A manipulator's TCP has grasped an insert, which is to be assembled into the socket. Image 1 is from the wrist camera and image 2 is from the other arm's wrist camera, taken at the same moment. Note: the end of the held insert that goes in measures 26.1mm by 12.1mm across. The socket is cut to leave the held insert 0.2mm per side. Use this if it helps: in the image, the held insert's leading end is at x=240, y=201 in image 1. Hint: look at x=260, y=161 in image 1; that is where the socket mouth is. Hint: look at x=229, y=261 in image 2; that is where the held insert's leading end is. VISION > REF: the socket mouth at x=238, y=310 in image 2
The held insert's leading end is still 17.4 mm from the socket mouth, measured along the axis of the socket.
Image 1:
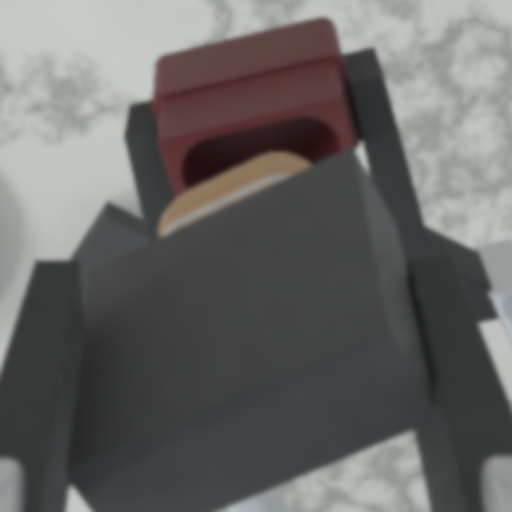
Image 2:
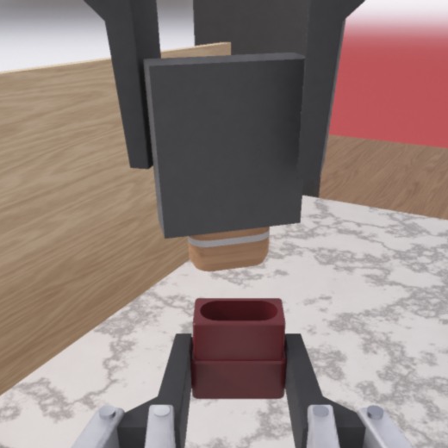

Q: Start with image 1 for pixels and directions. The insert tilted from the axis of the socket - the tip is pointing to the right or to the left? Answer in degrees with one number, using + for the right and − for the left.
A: 1
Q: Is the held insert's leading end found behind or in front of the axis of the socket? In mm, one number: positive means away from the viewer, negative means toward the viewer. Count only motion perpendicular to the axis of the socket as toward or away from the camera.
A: -2.1
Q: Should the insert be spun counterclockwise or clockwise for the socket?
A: Clockwise
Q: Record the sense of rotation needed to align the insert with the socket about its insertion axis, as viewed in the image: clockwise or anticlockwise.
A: clockwise
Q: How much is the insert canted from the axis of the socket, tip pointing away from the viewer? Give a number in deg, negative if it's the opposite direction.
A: 0
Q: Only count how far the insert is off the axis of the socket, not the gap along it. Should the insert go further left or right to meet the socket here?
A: right
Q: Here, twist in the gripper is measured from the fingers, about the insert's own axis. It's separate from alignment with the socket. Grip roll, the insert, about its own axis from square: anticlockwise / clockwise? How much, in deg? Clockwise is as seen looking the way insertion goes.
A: 28° anticlockwise
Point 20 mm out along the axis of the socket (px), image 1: x=266, y=220
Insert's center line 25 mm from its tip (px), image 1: x=243, y=289
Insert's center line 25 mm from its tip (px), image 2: x=228, y=186
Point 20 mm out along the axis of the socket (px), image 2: x=239, y=257
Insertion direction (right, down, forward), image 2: [0.00, 0.83, 0.56]
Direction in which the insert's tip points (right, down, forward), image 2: [0.01, 0.83, 0.56]
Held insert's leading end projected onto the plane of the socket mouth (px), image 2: x=229, y=306
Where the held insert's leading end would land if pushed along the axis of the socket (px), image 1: x=237, y=151
